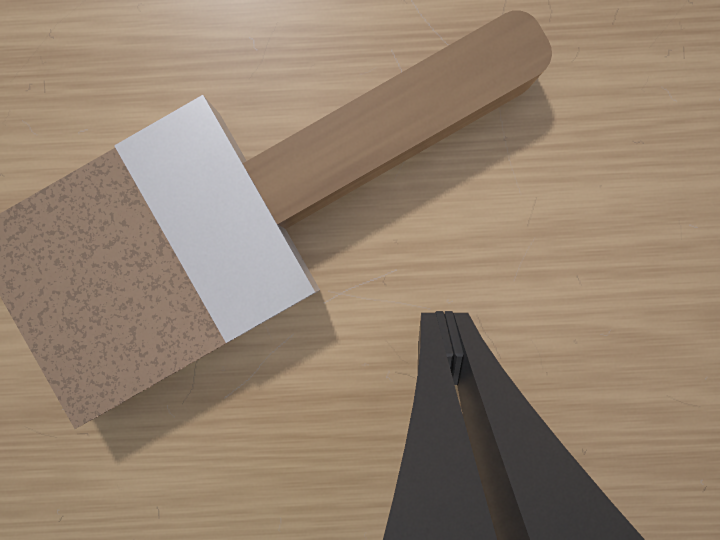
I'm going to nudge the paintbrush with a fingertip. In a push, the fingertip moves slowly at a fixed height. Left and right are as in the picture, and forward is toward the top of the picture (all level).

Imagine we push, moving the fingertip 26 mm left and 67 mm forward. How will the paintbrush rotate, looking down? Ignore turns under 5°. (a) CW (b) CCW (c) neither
b

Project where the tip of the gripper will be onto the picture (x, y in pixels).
(345, 74)

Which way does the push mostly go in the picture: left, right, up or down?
up

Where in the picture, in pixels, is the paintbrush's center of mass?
(232, 216)

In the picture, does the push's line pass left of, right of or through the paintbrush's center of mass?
Right of it

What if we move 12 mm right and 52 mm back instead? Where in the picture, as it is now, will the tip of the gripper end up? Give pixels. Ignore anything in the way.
(485, 522)

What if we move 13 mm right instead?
(492, 324)

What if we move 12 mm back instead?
(441, 370)

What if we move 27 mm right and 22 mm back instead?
(543, 409)
